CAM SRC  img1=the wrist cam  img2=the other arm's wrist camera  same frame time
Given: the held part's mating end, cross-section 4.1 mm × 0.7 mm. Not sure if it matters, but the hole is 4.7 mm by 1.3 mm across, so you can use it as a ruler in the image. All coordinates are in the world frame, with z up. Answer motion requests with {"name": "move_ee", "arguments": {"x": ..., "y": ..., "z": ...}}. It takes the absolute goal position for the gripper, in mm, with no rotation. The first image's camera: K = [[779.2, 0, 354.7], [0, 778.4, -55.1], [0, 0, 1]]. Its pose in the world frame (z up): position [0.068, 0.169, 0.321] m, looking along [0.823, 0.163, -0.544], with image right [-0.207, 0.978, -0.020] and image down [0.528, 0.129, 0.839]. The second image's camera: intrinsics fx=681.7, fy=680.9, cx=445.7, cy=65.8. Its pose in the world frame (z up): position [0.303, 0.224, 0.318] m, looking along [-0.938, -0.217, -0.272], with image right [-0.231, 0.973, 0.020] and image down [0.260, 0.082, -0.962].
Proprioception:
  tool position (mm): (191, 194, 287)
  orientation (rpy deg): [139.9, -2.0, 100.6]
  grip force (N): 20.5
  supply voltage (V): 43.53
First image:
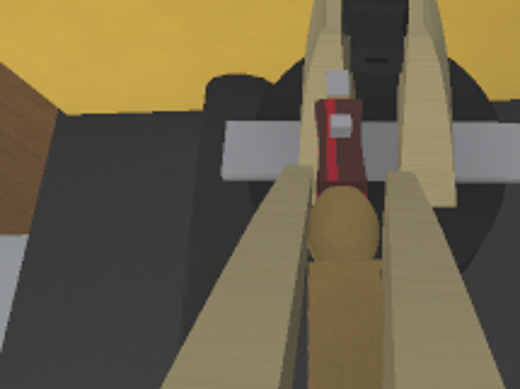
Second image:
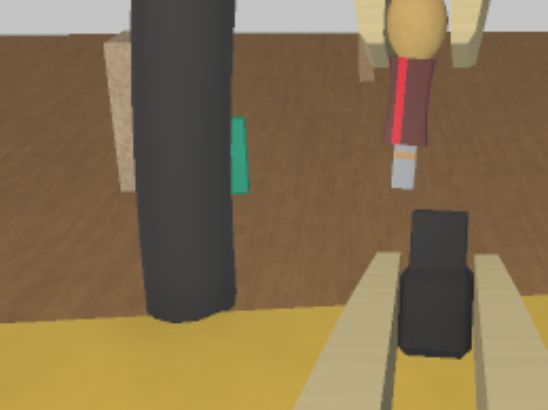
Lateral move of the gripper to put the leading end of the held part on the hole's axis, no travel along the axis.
{"name": "move_ee", "arguments": {"x": 191, "y": 201, "z": 287}}
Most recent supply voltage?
43.53 V
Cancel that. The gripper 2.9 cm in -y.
{"name": "move_ee", "arguments": {"x": 191, "y": 165, "z": 287}}
